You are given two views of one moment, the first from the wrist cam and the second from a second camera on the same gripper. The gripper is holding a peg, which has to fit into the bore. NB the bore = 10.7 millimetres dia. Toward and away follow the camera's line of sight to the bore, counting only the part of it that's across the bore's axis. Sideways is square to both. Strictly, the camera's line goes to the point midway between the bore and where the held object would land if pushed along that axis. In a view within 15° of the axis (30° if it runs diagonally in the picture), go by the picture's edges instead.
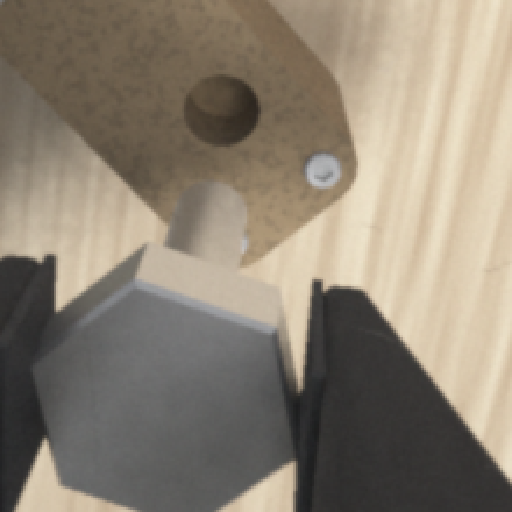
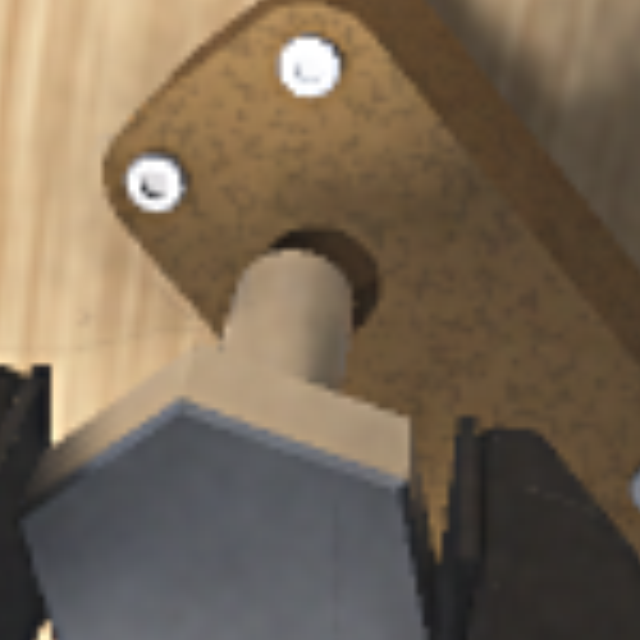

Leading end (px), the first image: (210, 214)
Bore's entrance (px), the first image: (221, 111)
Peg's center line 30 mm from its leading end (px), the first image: (175, 362)
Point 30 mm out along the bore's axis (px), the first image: (213, 216)
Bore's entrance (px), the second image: (319, 283)
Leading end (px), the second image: (294, 304)
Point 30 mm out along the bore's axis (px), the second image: (254, 446)
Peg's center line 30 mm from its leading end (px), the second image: (242, 527)
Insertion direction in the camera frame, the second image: [0.10, -0.19, 0.98]
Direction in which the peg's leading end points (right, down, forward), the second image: [0.04, -0.23, 0.97]
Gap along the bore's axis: 1.84 cm
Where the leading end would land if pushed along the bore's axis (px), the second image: (330, 219)
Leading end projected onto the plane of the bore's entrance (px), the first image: (216, 150)

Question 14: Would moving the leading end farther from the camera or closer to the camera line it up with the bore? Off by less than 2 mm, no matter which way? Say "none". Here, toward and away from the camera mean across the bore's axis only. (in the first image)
Closer

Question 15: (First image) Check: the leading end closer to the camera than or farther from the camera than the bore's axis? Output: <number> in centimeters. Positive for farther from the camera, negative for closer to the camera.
+0.60

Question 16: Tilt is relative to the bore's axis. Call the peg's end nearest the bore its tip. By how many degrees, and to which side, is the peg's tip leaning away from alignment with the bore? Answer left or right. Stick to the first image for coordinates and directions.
4 degrees, right

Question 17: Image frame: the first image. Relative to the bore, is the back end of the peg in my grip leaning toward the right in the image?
No

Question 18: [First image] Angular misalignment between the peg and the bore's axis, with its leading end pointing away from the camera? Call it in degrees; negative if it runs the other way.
+2

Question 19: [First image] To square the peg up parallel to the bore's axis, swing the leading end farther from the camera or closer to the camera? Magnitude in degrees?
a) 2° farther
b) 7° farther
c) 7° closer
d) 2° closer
d
